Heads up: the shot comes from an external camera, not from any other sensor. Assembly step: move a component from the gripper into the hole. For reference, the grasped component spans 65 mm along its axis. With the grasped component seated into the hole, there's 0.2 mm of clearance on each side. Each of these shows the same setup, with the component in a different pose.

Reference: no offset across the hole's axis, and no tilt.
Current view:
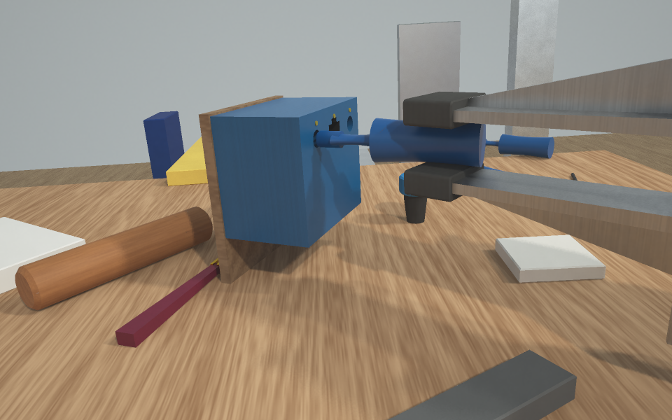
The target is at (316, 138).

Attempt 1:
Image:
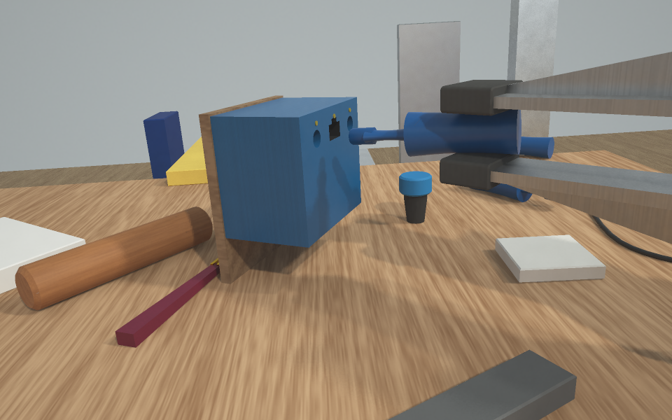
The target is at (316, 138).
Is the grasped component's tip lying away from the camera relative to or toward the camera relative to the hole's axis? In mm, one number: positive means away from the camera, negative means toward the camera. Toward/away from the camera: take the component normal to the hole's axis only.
6
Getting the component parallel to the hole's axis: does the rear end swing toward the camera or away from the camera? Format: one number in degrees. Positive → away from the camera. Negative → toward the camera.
1
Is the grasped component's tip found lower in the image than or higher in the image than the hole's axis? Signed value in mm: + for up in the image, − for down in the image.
1
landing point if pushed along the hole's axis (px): (322, 135)
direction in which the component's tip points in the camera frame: [-0.91, -0.02, 0.42]

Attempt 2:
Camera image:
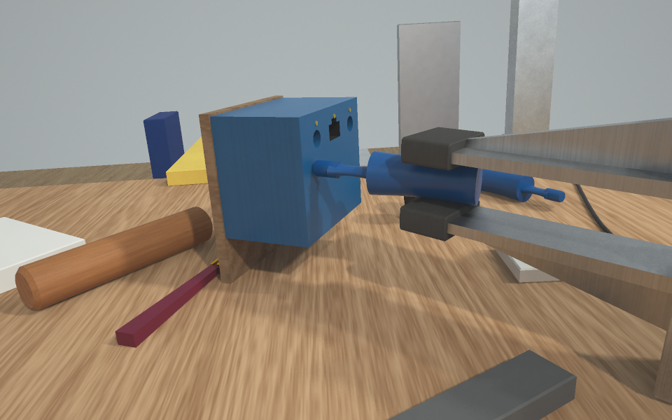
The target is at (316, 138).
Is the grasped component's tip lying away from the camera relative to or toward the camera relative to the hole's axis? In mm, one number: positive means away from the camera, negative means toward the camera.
-2
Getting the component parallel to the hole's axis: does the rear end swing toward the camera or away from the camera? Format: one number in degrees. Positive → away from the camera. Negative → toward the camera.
-1
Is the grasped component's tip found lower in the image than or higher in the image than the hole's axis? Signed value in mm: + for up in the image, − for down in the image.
-12
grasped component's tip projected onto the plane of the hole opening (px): (314, 167)
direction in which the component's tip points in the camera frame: [-0.92, -0.11, 0.37]

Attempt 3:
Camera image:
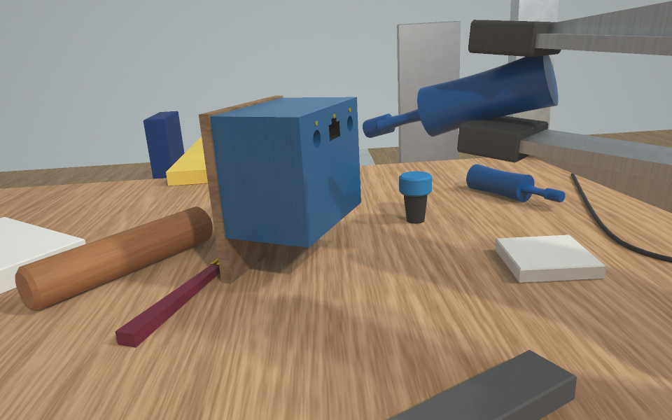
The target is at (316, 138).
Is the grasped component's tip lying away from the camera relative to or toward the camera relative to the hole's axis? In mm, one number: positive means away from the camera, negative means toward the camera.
-11
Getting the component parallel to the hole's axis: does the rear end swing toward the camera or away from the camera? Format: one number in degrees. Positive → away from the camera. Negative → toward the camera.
9
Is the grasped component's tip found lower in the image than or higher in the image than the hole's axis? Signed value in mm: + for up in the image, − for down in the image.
4
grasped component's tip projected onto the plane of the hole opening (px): (305, 128)
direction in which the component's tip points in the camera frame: [-0.82, 0.16, 0.54]

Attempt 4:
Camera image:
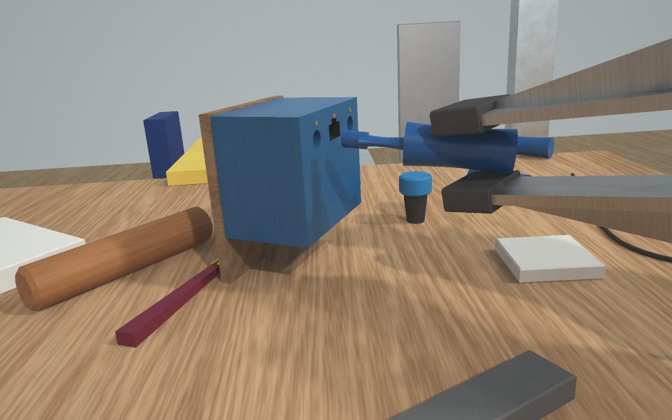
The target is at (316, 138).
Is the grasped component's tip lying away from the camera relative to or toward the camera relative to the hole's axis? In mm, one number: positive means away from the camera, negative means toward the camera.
-2
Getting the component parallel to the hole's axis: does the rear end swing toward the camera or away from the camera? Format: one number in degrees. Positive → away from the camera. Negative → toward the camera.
-11
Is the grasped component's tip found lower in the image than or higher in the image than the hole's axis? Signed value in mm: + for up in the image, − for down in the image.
0
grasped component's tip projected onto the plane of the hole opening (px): (314, 138)
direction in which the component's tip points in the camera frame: [-0.98, -0.10, 0.19]
